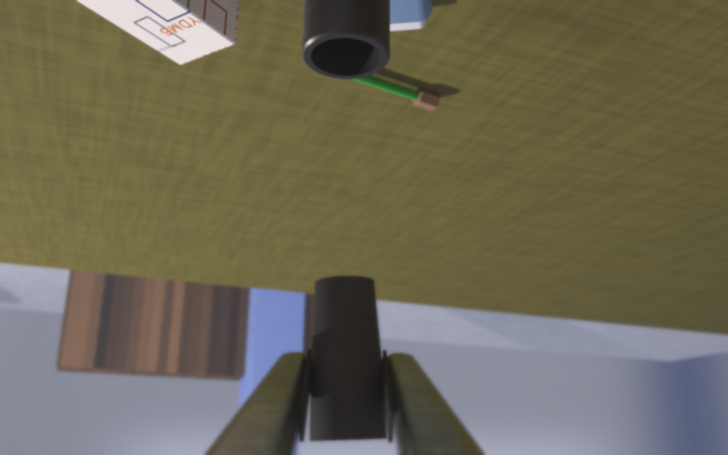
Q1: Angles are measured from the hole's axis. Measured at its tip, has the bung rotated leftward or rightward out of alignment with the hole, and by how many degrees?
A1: Leftward, 2.4°
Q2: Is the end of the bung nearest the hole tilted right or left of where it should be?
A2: left
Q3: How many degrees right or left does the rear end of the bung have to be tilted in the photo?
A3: 2.4° left.
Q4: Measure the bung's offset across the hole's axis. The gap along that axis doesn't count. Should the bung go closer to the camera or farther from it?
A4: Closer
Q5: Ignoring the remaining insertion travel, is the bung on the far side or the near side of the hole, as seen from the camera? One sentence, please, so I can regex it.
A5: It is on the far side.
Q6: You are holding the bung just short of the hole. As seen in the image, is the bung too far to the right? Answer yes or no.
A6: Yes
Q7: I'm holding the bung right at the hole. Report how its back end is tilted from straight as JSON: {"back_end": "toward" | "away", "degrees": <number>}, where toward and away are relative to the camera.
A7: {"back_end": "away", "degrees": 2.2}
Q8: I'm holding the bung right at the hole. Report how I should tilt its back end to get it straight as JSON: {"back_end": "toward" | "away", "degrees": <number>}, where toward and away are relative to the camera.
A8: {"back_end": "toward", "degrees": 2.2}
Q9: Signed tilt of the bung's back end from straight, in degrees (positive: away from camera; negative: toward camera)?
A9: +2.2°
